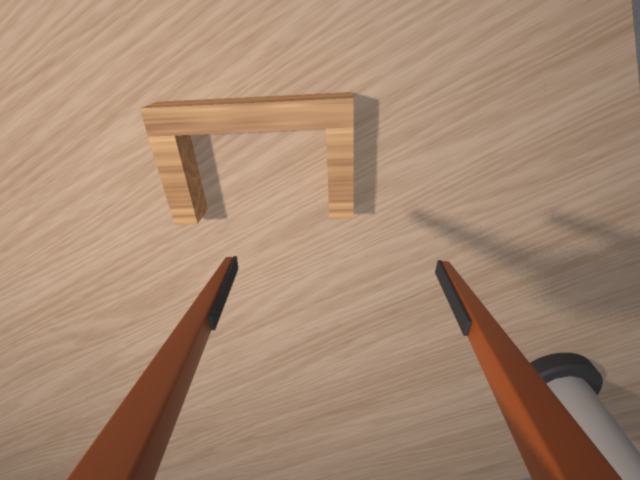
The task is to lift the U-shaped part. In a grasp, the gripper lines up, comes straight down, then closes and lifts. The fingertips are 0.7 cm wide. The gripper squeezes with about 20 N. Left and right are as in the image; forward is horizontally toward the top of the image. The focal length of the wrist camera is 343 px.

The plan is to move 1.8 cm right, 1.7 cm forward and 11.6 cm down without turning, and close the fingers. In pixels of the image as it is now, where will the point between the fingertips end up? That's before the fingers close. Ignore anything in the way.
[357, 152]

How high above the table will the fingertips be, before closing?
3.3 cm

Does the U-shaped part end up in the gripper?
No.
